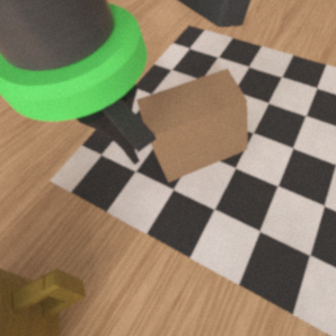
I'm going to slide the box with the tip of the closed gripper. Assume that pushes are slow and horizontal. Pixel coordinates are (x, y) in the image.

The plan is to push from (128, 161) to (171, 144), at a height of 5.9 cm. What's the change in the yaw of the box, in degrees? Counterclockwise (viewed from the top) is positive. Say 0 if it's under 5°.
10
